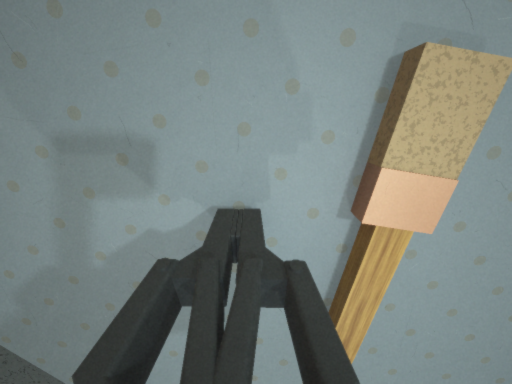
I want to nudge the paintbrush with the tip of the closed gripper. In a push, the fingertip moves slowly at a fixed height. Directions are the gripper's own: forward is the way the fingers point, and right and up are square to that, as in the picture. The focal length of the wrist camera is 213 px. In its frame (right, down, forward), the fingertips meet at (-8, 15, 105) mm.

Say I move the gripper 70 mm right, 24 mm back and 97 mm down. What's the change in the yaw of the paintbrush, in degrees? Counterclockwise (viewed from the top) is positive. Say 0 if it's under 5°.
15
